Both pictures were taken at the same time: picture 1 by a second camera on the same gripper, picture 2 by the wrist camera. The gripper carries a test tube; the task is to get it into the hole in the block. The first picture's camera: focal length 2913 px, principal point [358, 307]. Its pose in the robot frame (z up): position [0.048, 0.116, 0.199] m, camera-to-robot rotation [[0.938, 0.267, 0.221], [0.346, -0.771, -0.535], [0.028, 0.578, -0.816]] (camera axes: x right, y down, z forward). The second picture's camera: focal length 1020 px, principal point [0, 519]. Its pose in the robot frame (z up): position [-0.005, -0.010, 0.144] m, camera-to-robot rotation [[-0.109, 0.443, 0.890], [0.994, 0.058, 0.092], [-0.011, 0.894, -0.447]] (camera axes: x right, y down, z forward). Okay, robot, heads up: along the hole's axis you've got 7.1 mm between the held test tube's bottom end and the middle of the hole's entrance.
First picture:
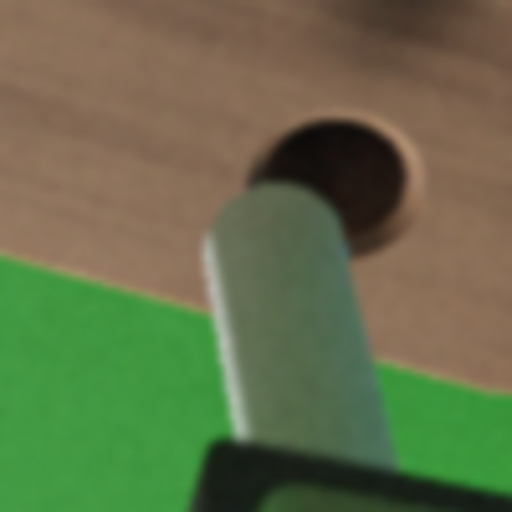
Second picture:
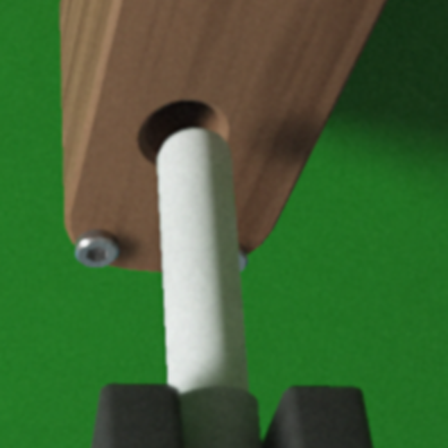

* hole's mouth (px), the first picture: [336, 187]
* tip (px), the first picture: [271, 235]
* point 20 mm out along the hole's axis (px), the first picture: [343, 375]
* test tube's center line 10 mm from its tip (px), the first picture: [292, 334]
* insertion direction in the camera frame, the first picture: [-0.03, -0.58, 0.82]
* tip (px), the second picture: [194, 151]
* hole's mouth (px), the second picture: [182, 135]
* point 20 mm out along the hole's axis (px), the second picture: [194, 260]
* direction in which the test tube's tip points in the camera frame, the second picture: [0.01, -0.94, 0.33]
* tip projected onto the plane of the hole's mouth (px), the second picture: [189, 108]
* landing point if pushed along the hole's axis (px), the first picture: [271, 173]
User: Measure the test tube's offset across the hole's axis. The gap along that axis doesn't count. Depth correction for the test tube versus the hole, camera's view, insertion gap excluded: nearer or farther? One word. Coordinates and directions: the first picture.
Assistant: farther
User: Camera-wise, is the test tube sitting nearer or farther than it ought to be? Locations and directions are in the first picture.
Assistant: nearer
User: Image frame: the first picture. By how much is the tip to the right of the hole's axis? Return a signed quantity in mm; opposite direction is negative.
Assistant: -4
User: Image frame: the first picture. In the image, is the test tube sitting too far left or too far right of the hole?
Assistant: Left
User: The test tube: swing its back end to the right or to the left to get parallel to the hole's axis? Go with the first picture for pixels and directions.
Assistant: left
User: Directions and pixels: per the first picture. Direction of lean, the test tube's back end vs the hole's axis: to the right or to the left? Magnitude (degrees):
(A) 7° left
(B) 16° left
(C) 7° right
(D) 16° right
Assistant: C
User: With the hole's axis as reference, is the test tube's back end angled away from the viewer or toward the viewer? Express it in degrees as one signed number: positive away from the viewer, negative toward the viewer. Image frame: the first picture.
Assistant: 2
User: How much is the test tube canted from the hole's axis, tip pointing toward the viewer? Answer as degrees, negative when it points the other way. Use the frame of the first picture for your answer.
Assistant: 2
